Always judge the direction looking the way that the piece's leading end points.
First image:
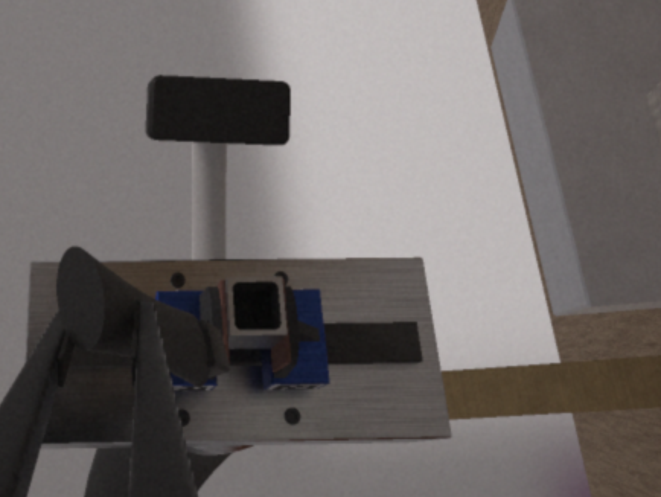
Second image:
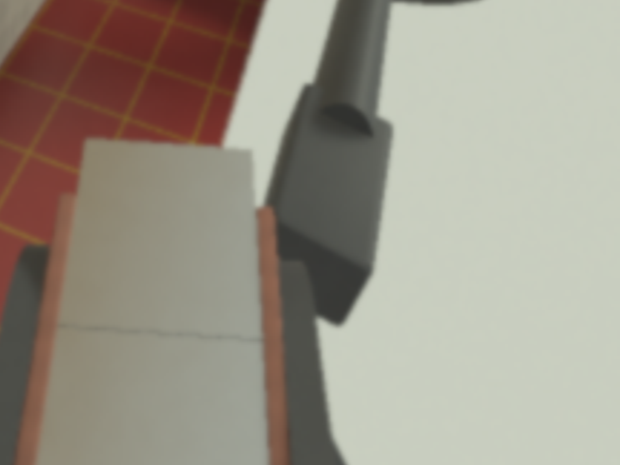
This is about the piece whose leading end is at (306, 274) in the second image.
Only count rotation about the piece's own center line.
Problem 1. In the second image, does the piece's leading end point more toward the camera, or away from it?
Toward

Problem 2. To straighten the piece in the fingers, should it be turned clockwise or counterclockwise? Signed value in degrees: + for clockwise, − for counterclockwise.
+11

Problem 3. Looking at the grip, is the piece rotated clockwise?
No
